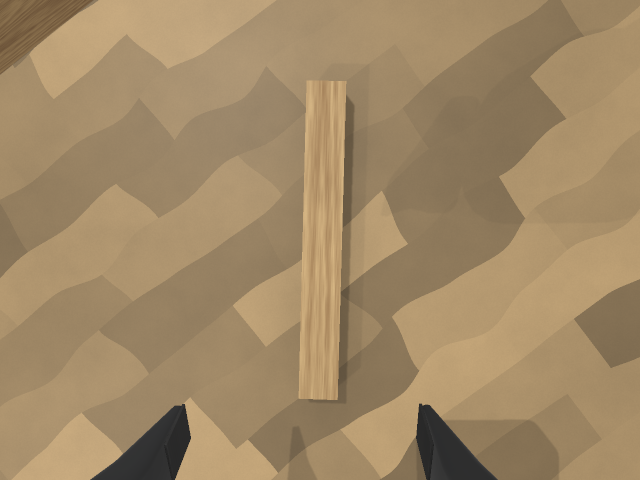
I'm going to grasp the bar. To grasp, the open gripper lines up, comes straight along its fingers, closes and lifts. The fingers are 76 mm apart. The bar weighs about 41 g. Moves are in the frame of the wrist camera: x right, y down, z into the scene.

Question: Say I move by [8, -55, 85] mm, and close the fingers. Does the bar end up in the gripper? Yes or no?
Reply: Yes

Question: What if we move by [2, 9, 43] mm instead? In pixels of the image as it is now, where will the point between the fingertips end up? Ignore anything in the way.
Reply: [310, 397]

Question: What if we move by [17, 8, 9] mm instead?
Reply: [350, 431]

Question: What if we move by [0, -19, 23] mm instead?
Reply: [304, 345]
